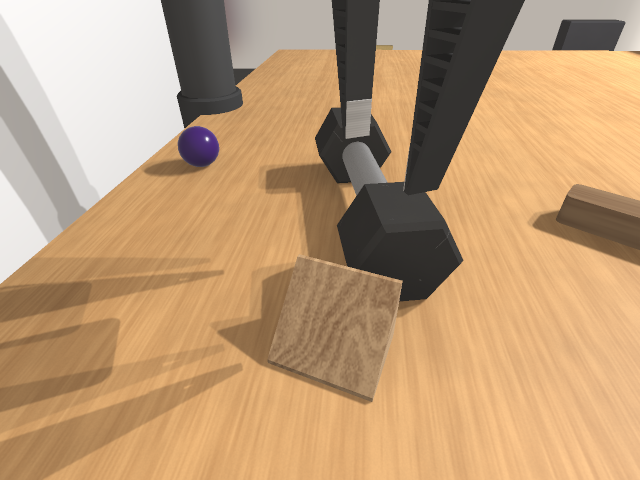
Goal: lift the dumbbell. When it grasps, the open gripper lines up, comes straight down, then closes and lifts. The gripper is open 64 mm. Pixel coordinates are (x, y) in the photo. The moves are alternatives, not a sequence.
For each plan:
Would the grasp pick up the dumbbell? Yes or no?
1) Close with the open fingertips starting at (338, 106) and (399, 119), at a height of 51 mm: No
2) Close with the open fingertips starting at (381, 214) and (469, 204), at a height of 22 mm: No
